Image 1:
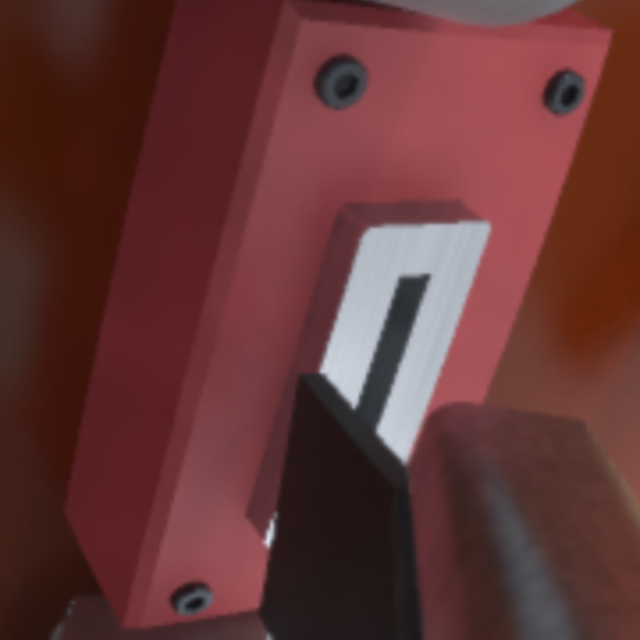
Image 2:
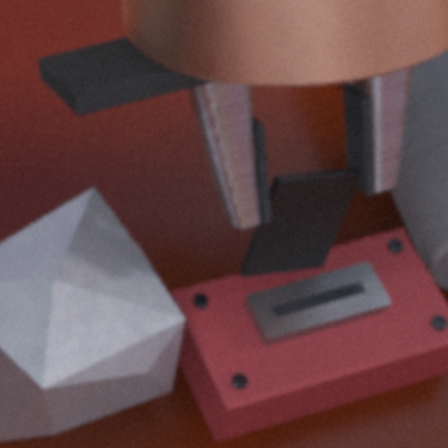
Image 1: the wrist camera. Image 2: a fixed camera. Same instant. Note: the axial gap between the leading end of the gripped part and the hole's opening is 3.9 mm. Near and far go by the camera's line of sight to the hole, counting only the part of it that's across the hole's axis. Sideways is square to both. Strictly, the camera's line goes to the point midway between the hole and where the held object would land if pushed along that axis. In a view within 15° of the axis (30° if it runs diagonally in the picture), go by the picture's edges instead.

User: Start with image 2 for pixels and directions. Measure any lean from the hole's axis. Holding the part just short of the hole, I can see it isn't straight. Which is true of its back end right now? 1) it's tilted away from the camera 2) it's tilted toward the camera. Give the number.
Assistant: 1
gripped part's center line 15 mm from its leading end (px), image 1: (356, 600)
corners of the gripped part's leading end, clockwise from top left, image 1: (298, 372), (323, 372), (281, 612), (257, 613)
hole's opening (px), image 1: (374, 396)

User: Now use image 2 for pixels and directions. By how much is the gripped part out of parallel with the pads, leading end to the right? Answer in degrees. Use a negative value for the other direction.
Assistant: -13
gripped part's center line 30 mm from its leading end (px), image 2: (316, 180)

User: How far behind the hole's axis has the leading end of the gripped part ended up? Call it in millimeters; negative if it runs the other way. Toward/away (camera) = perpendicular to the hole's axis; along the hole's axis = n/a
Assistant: 1.2

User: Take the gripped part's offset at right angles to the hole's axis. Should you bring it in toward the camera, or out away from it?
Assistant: In toward the camera
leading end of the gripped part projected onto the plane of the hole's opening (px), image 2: (278, 278)
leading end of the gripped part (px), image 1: (289, 500)
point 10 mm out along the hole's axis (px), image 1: (441, 467)
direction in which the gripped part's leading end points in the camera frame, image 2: [-0.18, 0.84, 0.52]
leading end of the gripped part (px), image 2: (281, 270)
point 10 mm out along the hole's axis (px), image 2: (327, 278)
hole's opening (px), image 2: (318, 299)
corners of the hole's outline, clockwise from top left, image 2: (270, 306), (360, 281), (366, 292), (276, 317)
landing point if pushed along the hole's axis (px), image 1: (267, 471)

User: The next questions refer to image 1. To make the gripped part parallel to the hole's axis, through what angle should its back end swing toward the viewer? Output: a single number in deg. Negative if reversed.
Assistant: -18
